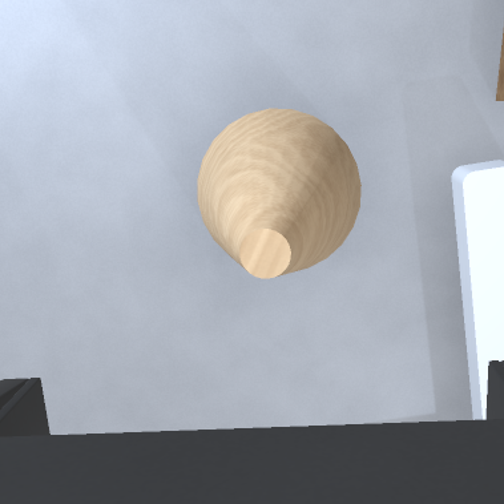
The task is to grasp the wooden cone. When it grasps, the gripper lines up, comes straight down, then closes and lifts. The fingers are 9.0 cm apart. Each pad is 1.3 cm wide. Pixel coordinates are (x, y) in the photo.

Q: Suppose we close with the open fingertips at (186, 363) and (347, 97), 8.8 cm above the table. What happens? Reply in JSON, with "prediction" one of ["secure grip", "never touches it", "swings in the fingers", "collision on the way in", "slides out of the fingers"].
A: {"prediction": "secure grip"}
